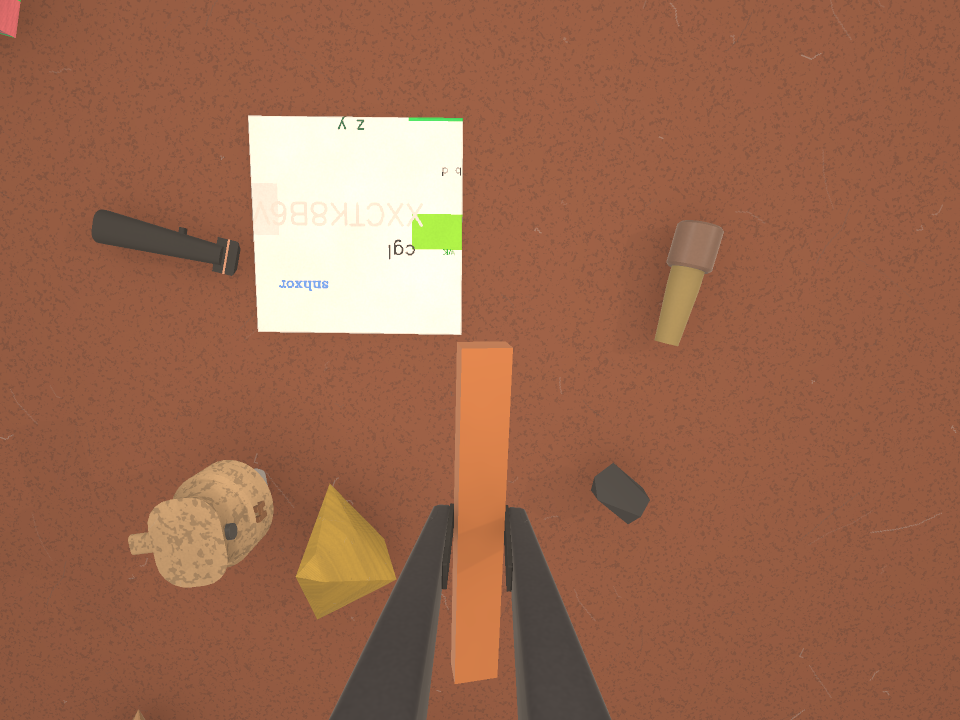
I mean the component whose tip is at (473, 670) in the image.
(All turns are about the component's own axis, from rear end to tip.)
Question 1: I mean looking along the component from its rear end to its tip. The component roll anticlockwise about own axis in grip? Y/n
Yes
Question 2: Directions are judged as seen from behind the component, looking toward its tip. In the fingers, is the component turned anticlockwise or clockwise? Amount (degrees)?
Anticlockwise, 12.6°
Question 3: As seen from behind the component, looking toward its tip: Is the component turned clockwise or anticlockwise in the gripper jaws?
Anticlockwise
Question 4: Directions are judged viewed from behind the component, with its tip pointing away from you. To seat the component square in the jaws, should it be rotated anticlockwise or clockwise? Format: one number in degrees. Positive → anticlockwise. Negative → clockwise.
-12.6
